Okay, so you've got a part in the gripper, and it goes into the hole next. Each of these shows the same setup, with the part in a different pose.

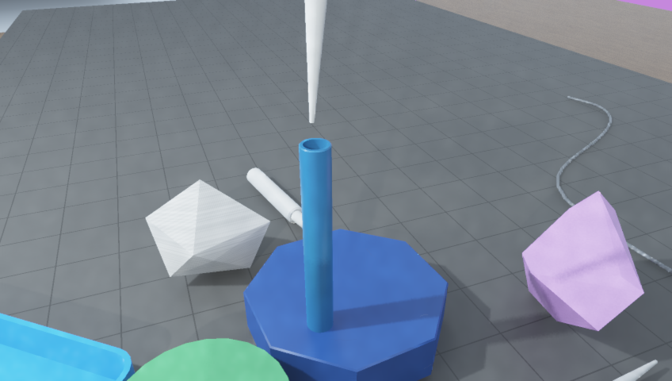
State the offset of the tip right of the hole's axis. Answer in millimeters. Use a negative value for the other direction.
-0.9
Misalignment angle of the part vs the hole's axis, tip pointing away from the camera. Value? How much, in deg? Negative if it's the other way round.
-1
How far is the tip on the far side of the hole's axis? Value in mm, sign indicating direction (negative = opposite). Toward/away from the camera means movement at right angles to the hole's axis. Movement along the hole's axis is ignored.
-8.1

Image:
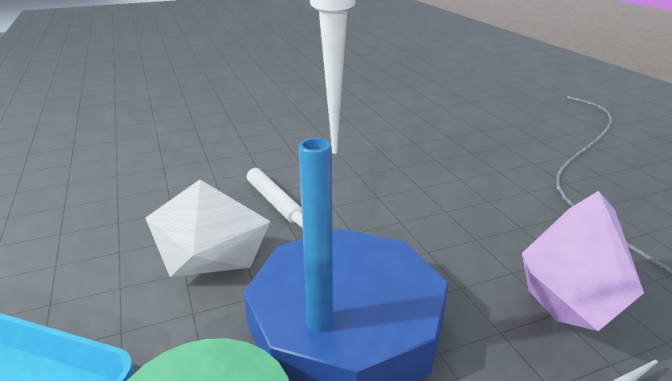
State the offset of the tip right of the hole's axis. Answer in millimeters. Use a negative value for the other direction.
6.6
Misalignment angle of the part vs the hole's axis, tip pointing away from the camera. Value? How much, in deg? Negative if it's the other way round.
9
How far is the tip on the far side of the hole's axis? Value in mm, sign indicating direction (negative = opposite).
-14.2

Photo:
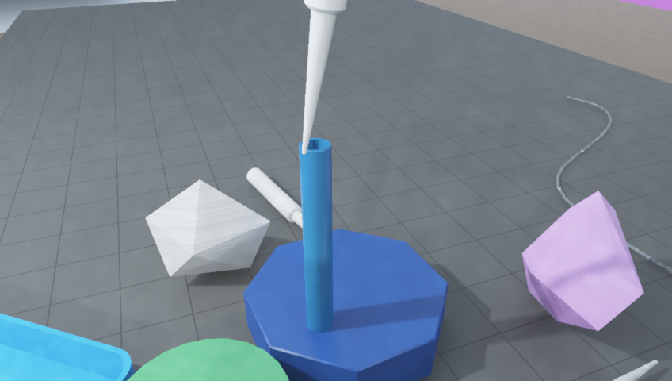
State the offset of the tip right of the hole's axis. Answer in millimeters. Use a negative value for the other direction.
-3.9
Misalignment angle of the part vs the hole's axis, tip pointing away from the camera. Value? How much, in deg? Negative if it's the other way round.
2
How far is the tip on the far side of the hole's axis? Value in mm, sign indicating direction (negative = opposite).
-8.7

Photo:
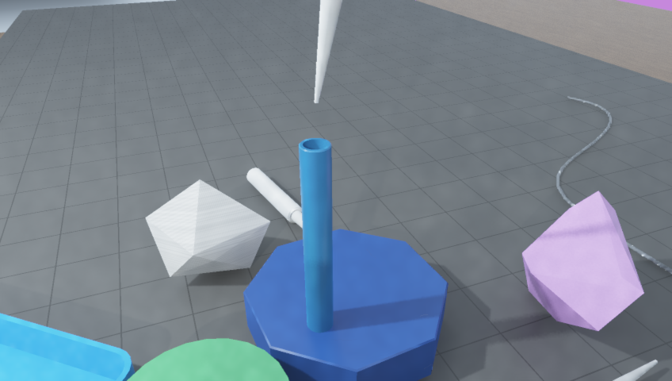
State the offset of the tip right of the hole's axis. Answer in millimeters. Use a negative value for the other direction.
0.8
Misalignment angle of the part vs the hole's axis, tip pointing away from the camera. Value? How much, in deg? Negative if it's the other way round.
17
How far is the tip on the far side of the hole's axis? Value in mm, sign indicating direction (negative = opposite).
12.7

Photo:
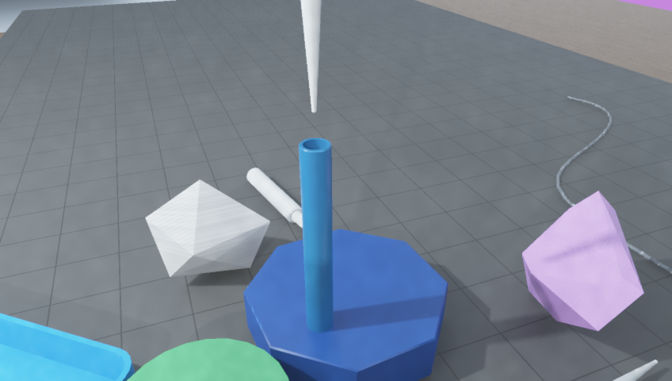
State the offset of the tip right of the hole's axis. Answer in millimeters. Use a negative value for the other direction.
0.0
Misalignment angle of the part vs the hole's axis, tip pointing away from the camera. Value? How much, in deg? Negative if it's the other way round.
0
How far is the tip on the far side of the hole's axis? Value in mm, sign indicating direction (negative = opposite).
0.0

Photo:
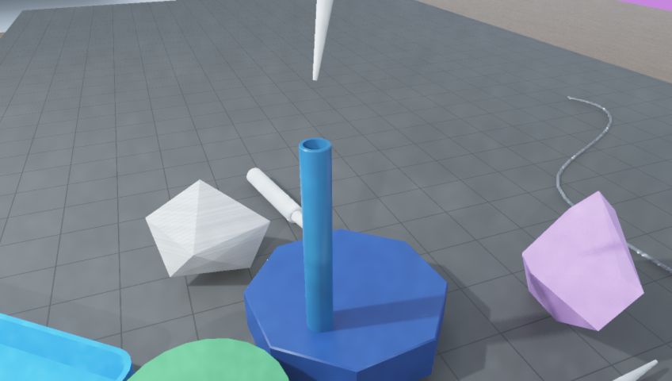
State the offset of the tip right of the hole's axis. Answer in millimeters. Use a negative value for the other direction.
0.6
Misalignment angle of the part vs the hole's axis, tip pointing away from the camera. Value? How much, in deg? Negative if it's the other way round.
4
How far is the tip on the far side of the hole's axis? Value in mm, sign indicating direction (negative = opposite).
-2.5

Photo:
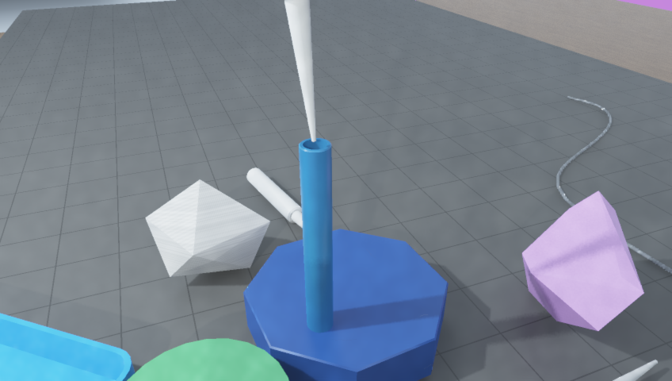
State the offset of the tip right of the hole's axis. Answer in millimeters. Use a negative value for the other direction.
-0.4
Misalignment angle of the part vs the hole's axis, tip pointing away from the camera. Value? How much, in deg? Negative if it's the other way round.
-2
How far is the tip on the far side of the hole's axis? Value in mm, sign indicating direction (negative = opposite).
-2.6

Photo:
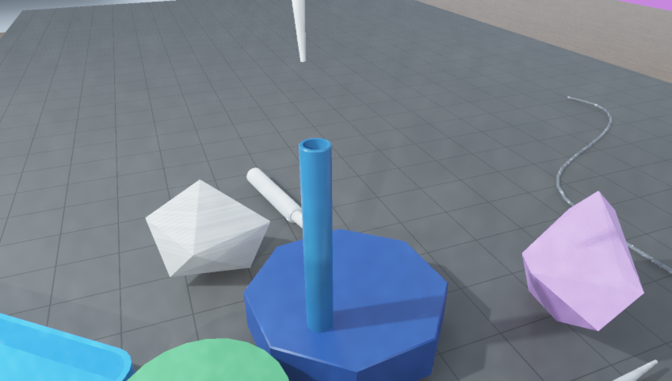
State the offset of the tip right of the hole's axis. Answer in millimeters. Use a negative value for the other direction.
-3.2
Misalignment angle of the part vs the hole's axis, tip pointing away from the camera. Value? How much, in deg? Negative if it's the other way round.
-1
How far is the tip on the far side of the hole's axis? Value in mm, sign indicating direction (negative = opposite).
0.7
